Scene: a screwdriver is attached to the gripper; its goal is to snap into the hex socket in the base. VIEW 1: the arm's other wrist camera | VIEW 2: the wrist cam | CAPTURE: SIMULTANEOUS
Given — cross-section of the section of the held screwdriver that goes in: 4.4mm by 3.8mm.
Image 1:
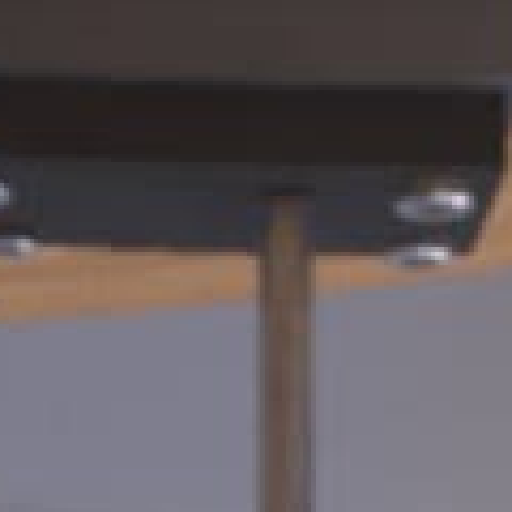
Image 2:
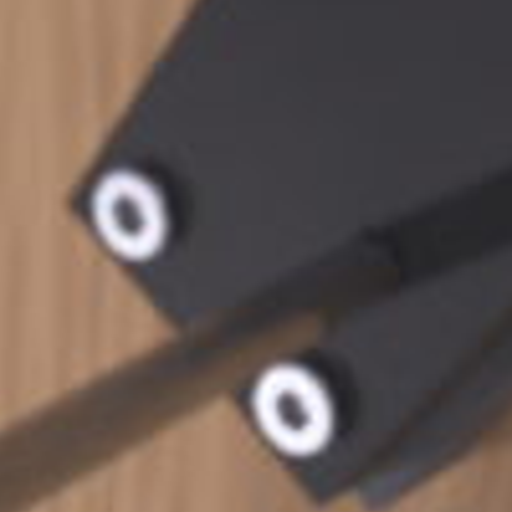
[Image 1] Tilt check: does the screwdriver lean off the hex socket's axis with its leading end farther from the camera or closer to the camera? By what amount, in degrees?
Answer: 3 degrees farther

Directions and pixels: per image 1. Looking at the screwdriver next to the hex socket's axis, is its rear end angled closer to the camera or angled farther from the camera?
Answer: closer
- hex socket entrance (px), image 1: (287,195)
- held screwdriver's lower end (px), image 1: (286,197)
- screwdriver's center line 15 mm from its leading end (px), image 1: (285,373)
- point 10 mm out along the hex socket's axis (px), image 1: (286,313)
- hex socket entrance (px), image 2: (375,263)
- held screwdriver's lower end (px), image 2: (375,265)
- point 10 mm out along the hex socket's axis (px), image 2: (286,303)
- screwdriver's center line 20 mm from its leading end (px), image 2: (196,366)
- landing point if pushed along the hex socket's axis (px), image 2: (377,264)
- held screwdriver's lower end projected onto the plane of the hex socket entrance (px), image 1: (286,194)
